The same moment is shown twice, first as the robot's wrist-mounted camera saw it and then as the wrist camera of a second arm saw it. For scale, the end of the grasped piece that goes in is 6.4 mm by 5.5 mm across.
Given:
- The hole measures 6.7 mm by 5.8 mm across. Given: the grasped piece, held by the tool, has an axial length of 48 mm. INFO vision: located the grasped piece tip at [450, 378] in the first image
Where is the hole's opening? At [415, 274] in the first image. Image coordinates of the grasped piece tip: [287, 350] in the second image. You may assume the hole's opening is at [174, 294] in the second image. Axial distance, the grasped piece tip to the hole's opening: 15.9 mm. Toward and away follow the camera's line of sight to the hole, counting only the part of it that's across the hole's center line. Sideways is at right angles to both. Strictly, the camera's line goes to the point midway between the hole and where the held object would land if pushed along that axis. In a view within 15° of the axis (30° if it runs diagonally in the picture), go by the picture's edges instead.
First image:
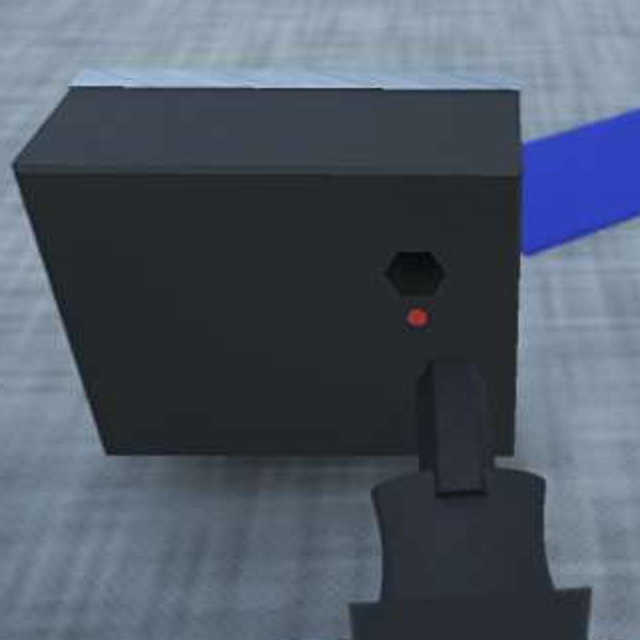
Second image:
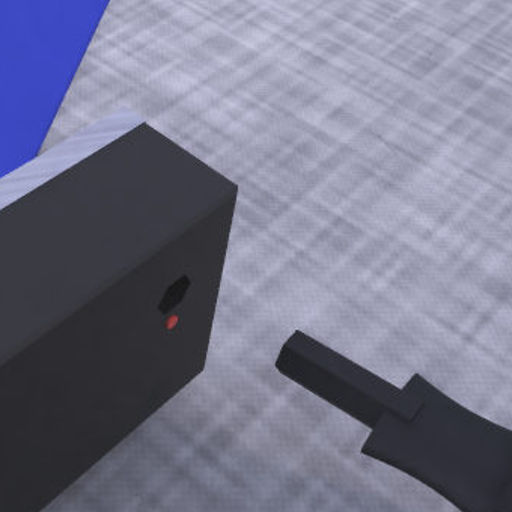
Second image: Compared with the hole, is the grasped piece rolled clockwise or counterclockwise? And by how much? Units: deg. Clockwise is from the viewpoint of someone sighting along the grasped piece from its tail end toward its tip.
Clockwise, 0.1°
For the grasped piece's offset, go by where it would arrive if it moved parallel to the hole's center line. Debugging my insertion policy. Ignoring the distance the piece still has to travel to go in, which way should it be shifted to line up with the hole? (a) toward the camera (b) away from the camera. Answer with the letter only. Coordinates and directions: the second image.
a
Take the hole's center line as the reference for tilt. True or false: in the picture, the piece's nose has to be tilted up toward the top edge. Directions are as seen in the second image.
True
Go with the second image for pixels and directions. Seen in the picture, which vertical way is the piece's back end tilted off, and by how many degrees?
Up, 6.7°
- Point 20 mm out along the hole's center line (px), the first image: [401, 407]
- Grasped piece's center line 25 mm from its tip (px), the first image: [467, 595]
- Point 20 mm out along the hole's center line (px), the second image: [293, 389]
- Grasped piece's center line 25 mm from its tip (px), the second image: [474, 461]
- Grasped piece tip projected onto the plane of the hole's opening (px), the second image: [195, 279]
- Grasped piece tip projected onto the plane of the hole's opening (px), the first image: [455, 276]
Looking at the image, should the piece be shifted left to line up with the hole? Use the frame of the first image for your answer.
Yes
